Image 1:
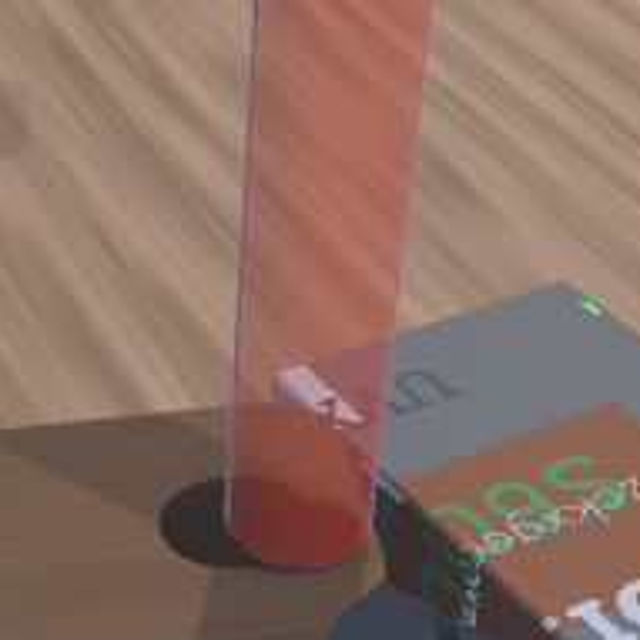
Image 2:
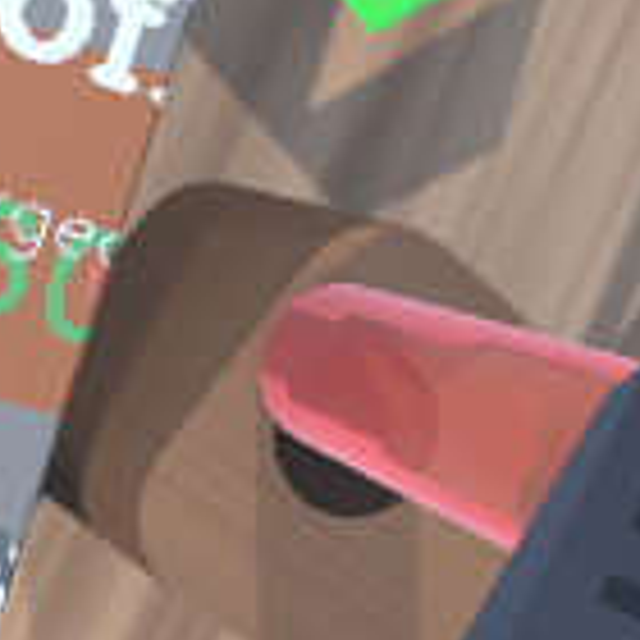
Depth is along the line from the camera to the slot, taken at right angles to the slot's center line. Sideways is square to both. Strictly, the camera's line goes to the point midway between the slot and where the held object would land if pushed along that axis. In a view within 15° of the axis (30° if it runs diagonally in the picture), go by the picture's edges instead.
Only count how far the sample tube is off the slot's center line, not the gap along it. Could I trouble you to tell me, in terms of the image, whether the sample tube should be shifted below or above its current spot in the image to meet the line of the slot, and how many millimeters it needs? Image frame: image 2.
Below, 5.2 mm
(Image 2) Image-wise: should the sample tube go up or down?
Down
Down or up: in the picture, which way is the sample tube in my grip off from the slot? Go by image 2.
up
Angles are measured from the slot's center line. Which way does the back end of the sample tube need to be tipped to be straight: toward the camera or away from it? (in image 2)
The back end needs to be tipped away from the camera.
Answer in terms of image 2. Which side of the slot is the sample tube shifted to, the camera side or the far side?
The camera side, 5.2 mm.
